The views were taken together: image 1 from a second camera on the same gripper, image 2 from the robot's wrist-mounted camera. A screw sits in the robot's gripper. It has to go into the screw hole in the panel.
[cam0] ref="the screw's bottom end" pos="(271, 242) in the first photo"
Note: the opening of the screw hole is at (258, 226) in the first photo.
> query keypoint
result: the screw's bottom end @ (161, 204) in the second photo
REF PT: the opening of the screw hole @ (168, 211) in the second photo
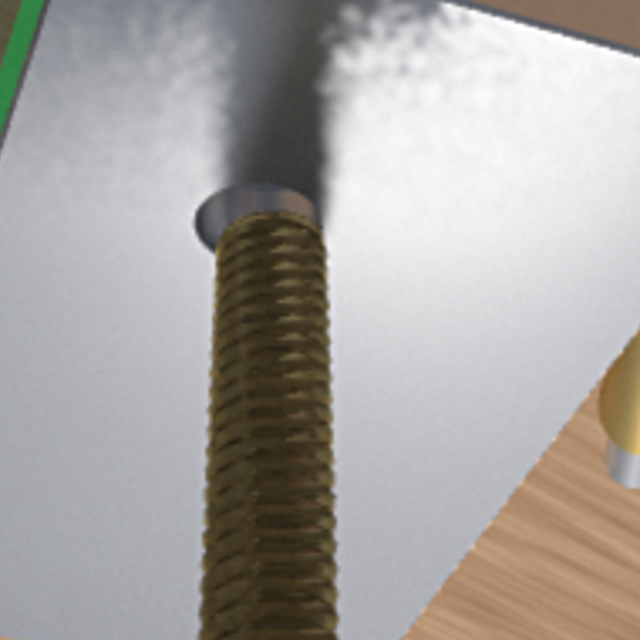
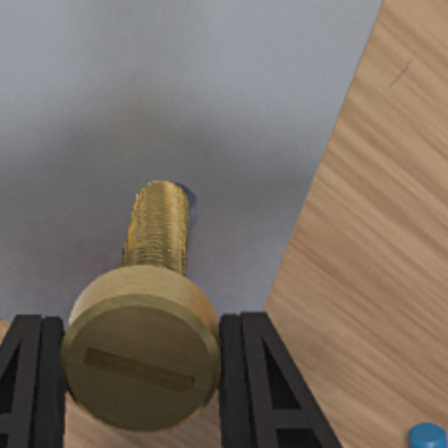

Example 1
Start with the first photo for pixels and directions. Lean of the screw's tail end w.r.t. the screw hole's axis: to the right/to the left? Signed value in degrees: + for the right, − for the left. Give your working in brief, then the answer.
Tip at (271, 242)
20 mm back along its center line: (269, 541)
If it were straight, that would be at (242, 537)
The difference has a component of 27.0 px to the right
At about 17.19 px/mm, that's 27.0 / 17.19 = 1.6 mm
Its tail end leans asin(1.6 / 20) = 5° that way, so its tip points to the left
Answer: 5
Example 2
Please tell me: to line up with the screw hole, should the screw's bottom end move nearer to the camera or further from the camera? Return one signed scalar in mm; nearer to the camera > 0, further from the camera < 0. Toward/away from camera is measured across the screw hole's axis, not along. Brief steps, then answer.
The first photo: tip at (271, 242), screw hole at (258, 226)
The second photo: tip at (161, 204), screw hole at (168, 211)
Let g be the gap along the axis, d the offset away from the first photo's camera, and s the offset to the right in the first photo
s ≈ 1.1 mm
In the first photo it looks 1.0 mm out along the axis: 0.79 g + 0.61 d = 1.0
In the second photo it looks -1.0 mm out along the axis: 0.38 g - 0.92 d - 0.13 s = -1.0
Solving: g = 0.4 mm, d = 1.1 mm
Answer: 1.1
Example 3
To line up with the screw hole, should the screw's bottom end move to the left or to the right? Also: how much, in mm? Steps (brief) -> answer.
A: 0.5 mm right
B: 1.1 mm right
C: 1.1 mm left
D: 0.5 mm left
Tip at (271, 242), screw hole at (258, 226)
Gap along the axis ≈ 0.4 mm
Pushed straight in, it lands at (272, 237)
Its miss has a component of 15.1 px to the right
Scale that way ≈ 14.1 px/mm
Offset = 15.1 / 14.1 = 1.1 mm
Answer: C
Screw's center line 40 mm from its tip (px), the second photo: (142, 348)
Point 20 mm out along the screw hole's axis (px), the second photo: (174, 272)
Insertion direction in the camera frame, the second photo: [-0.02, -0.36, 0.93]
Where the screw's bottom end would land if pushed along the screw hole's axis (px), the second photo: (161, 203)
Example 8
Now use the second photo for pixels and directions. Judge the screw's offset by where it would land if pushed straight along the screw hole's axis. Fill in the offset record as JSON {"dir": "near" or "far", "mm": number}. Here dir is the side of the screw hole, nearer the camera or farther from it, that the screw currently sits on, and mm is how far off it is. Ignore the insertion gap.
{"dir": "near", "mm": 1.2}
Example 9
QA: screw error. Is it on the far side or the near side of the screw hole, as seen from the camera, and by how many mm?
Near side, 1.2 mm
